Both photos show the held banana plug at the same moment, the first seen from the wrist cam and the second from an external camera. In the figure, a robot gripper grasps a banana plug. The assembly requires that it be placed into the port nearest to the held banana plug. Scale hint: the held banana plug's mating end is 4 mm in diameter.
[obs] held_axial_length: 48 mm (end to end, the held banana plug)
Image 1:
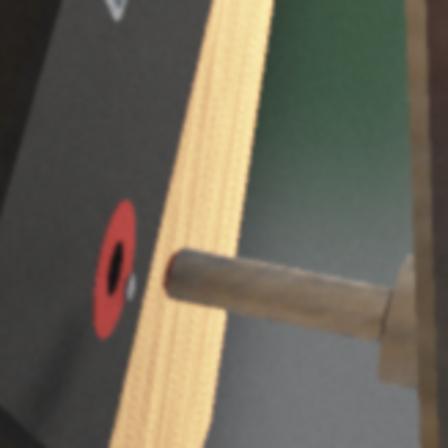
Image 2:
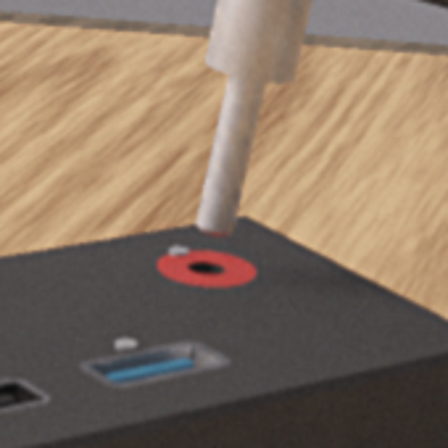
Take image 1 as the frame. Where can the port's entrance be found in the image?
(114, 268)
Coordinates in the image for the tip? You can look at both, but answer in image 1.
(169, 271)
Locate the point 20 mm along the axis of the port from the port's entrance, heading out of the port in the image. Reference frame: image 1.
(371, 292)
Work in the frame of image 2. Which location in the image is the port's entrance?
(206, 268)
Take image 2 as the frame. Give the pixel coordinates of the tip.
(214, 231)
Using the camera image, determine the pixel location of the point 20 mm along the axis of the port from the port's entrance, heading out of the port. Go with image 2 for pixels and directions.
(226, 89)
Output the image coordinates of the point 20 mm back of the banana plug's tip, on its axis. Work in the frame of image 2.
(254, 51)
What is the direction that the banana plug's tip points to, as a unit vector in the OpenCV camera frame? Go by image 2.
[-0.24, 0.95, 0.18]
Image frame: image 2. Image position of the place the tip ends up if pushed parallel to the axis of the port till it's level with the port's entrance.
(209, 270)
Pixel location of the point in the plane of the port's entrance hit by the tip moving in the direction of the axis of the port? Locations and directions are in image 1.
(113, 266)
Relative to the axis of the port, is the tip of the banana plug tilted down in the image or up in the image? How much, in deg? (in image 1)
up, 6°
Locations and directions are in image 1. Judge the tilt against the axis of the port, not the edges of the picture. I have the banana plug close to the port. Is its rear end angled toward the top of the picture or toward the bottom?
Bottom
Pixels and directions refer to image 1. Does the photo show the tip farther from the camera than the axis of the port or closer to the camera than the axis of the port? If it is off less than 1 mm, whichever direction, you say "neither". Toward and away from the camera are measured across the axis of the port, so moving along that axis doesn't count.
neither
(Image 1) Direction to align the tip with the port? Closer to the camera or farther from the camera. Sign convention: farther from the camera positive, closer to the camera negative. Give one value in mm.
+1
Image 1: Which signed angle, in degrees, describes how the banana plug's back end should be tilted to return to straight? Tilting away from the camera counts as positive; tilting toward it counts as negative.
+3°
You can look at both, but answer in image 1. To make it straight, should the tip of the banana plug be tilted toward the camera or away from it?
The tip should be tilted 3° toward the camera.
